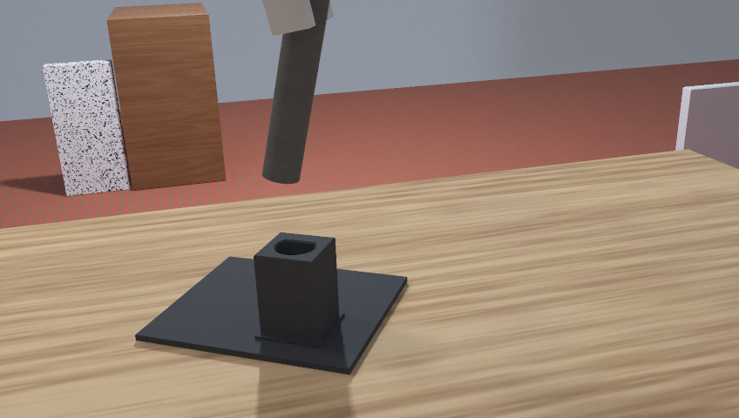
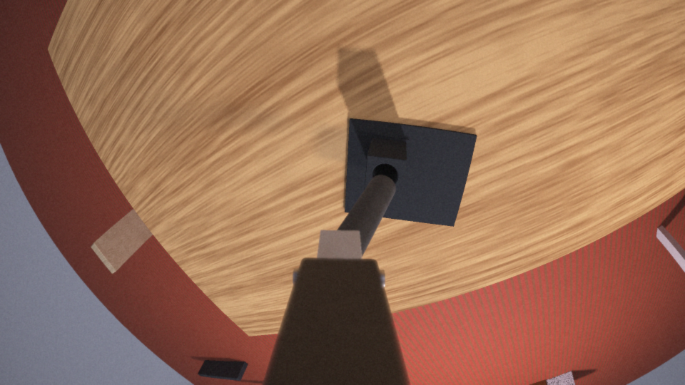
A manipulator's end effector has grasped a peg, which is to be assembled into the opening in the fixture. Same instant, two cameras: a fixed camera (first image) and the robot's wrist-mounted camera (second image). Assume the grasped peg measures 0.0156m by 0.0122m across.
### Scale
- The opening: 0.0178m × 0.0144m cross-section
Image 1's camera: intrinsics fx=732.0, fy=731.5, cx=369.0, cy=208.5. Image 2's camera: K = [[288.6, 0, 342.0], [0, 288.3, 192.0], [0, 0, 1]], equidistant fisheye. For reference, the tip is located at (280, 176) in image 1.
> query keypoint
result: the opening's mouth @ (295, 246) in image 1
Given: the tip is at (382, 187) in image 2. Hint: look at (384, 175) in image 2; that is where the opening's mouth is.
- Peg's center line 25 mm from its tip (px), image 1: (290, 118)
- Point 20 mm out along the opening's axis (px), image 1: (292, 203)
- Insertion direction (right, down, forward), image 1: [0.03, 0.94, 0.35]
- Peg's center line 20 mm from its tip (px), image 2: (371, 205)
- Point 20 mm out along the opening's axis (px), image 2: (383, 189)
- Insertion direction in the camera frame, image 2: [0.19, -0.48, 0.86]
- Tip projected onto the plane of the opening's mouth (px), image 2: (386, 163)
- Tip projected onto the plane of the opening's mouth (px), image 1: (286, 254)
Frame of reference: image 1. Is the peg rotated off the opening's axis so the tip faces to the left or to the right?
Left
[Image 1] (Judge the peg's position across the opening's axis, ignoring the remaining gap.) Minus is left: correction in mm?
3.9 mm
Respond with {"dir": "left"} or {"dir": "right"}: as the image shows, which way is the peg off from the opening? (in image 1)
{"dir": "left"}
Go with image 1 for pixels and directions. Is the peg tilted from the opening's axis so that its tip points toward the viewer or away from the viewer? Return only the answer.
Away
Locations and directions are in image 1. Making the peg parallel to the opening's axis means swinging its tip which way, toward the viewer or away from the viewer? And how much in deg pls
2.1° toward
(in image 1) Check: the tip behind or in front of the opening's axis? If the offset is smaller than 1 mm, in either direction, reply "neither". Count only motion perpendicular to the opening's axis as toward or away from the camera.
In front
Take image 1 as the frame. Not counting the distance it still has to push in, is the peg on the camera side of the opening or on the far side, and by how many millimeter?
On the camera side, 8.5 mm.
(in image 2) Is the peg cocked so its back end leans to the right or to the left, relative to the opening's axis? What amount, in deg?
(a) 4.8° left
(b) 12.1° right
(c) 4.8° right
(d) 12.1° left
d
